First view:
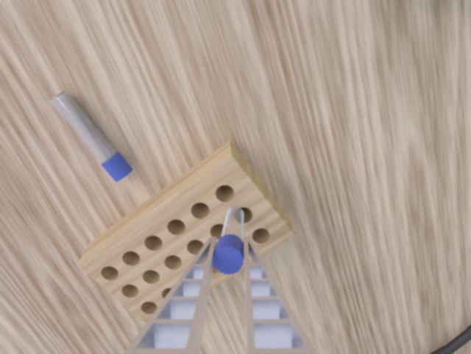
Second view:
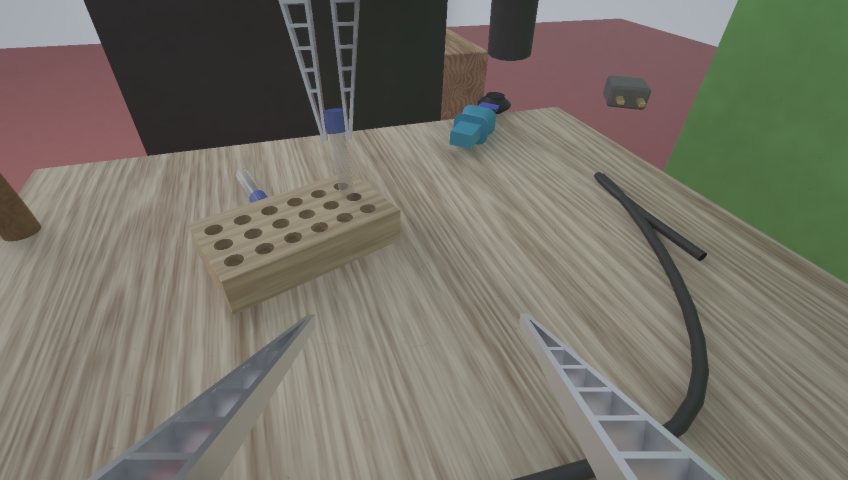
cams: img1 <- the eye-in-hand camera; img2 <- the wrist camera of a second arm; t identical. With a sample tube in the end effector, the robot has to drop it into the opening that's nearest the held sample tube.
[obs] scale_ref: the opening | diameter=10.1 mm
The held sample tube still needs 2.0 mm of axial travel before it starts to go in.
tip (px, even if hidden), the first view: (235,214)
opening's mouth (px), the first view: (243,215)
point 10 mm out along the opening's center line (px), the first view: (244,225)
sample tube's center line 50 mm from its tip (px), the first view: (228,257)
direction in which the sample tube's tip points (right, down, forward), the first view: [0.05, -0.23, 0.97]
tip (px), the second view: (347,192)
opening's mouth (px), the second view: (354,197)
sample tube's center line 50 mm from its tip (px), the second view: (333,115)
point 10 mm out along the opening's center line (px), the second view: (352,183)
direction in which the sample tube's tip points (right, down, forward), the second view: [0.07, 0.88, 0.48]
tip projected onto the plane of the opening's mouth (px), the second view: (347,195)
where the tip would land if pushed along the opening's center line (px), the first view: (235,212)
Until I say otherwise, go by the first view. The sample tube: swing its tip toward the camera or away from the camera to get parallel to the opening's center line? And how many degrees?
toward, 10°
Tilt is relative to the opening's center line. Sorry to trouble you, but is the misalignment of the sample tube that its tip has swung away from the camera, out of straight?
Yes
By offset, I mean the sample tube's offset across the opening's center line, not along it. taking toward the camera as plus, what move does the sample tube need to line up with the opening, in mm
-2 mm
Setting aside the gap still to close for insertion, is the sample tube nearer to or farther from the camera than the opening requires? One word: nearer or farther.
nearer
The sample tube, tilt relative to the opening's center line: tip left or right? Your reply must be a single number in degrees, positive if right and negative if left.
5
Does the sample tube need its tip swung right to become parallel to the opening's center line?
no
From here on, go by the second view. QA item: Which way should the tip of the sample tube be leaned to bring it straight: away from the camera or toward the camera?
The tip should be leaned 11° away from the camera.
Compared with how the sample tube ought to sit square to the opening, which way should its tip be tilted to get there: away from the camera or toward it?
Away from the camera
